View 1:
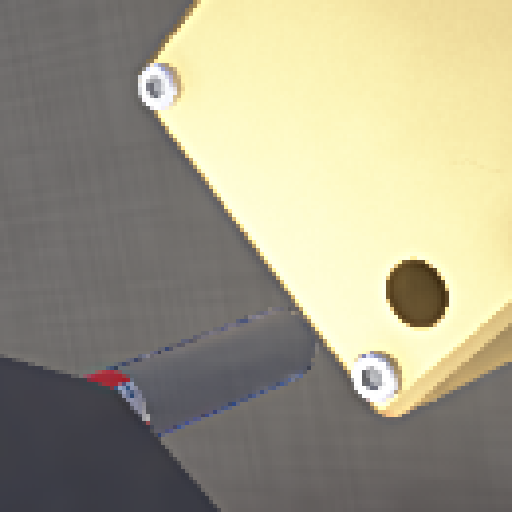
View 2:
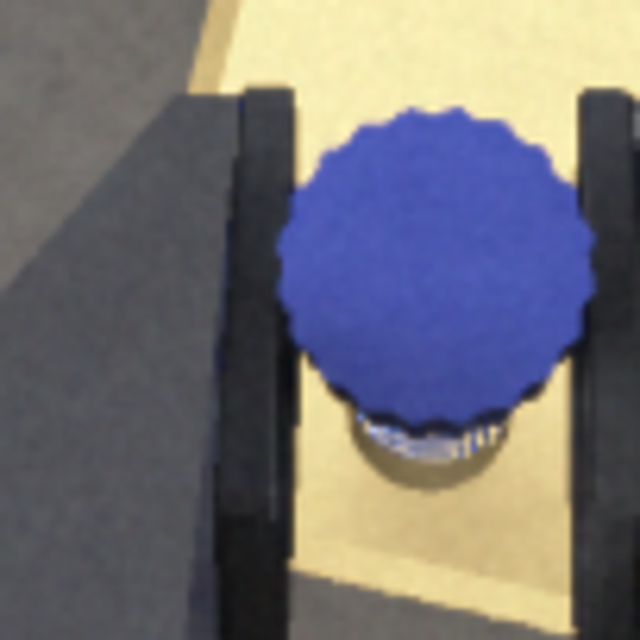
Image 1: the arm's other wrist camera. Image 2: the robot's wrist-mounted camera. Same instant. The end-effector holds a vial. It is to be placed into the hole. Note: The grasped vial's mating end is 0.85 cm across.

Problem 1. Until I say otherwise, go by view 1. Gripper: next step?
It's lined up and straight, so guide it straight in.
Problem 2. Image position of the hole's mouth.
x=416, y=294
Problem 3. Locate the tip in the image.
x=288, y=342
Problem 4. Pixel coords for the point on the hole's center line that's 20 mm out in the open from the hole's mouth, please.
x=327, y=329
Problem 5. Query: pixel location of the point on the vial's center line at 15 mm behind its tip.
x=207, y=373
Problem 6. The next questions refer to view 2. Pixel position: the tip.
x=434, y=374
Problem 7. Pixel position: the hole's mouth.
x=429, y=407
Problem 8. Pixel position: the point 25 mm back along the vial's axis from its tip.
x=435, y=338
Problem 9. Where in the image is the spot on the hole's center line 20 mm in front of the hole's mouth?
x=429, y=386
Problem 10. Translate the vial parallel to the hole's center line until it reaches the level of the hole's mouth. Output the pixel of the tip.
x=434, y=404
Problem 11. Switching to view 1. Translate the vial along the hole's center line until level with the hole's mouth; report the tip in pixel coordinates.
x=416, y=291
